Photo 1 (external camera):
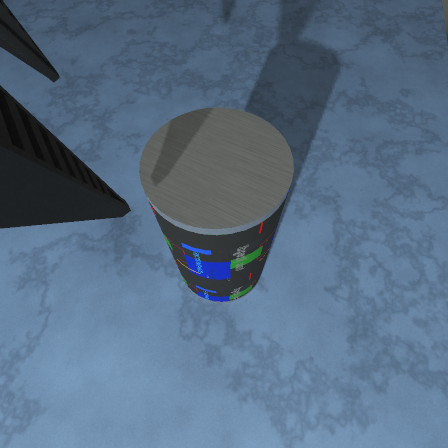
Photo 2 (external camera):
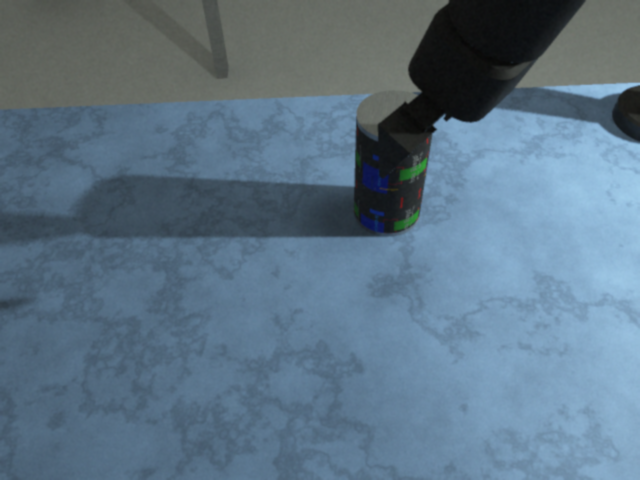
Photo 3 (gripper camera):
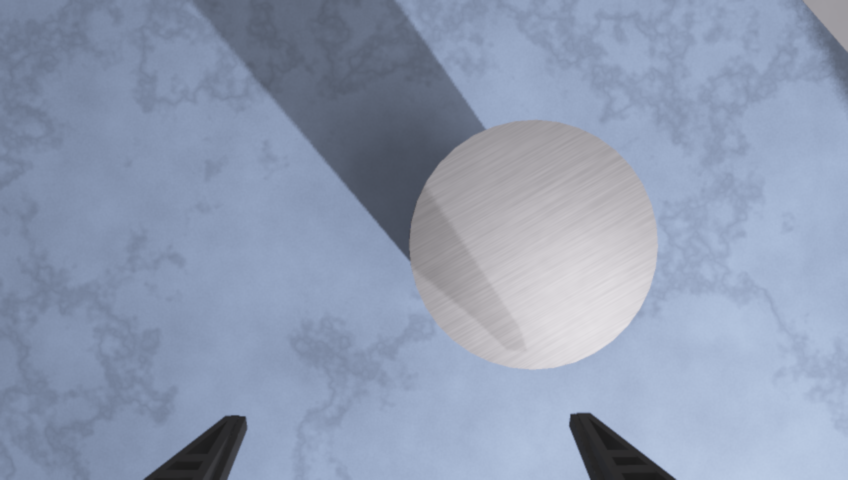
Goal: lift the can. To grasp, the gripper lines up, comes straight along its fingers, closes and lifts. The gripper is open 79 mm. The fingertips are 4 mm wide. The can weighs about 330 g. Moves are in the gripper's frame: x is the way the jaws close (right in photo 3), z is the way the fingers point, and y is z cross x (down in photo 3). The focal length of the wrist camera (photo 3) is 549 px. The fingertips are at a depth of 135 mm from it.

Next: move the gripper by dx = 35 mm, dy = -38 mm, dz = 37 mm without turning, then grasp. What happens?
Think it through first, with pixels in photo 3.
Open fingertips: (393, 224) and (669, 224)
Their height above the table: 110 mm
Way in: clear.
The fingers overlap it by 13 mm from their tips.
Width at the pads: 65 mm
Once gripped, the pads press on it head-on.
Weight: about 330 g
Center of mass: (497, 239)
The pads can hold that.
Answer: It's held firmly, and lifts cleanly.

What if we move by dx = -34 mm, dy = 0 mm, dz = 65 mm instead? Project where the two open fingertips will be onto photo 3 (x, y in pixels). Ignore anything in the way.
(200, 297) and (423, 296)

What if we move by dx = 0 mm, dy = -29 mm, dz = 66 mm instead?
(291, 217) and (525, 218)
